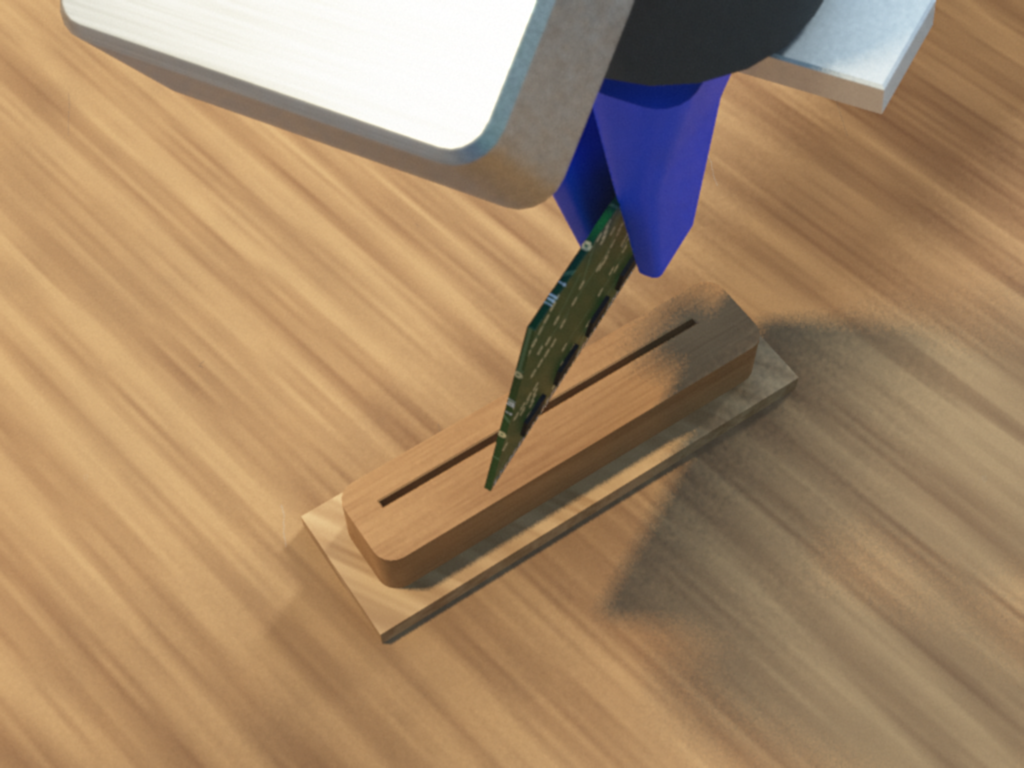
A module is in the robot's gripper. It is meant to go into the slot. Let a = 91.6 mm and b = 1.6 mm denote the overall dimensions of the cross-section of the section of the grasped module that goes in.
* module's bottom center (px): (590, 330)
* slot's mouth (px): (543, 408)
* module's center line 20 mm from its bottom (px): (607, 282)
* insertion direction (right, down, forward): [0.01, 0.53, 0.85]
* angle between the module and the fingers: 16°
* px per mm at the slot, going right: 4.1
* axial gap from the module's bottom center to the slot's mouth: 38.1 mm
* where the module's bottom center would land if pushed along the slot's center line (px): (585, 417)
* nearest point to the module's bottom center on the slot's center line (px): (545, 320)
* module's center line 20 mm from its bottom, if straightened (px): (594, 276)
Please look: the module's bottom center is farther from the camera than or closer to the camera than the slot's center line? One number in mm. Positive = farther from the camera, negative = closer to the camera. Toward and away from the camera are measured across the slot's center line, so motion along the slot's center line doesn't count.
-2.1
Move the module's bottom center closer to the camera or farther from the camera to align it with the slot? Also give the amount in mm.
2.1 mm farther
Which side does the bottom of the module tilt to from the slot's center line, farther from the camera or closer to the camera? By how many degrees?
3° farther
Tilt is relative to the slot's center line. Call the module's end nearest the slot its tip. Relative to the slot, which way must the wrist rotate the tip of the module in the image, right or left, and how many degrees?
Right, 8 degrees
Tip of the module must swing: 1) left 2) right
2
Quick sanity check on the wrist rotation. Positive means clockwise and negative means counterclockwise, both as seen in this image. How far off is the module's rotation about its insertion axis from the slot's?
-27°
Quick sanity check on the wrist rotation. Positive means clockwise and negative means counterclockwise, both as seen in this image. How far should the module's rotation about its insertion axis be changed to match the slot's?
27°
